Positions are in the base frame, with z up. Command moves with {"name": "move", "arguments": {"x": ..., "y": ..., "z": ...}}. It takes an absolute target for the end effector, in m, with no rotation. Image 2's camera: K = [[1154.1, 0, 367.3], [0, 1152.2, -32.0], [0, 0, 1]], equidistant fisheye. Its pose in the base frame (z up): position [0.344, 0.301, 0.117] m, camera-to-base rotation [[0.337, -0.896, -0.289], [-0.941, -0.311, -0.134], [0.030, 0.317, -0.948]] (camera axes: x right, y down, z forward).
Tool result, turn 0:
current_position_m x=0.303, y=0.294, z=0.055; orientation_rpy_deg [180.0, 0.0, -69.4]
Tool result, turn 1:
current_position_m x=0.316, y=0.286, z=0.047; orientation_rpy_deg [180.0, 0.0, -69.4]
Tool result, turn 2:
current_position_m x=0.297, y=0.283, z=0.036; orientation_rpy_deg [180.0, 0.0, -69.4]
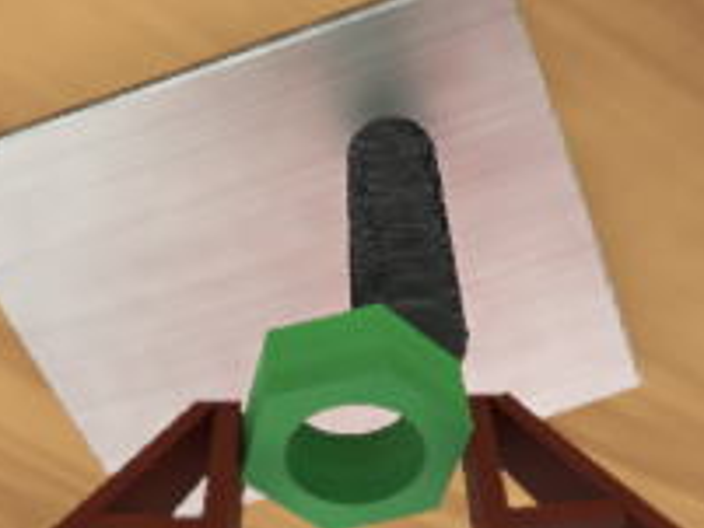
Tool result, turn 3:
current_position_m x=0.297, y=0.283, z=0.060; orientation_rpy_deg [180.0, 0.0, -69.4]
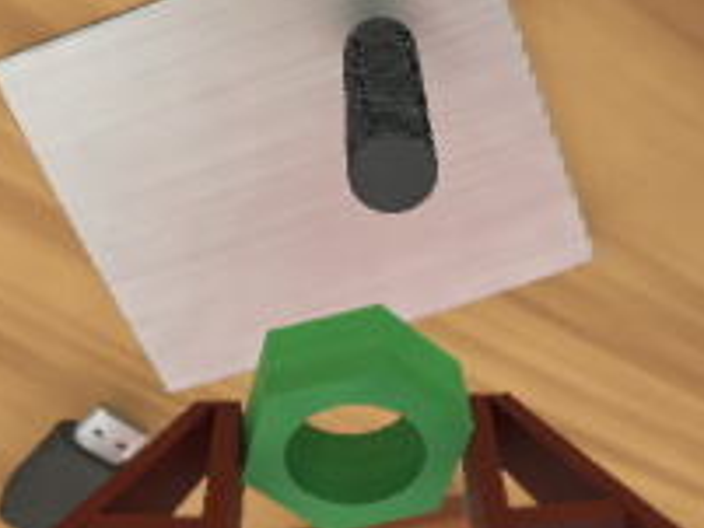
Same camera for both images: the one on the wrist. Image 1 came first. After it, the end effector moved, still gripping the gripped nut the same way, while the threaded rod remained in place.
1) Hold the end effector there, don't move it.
{"name": "move", "arguments": {"x": 0.297, "y": 0.283, "z": 0.060}}
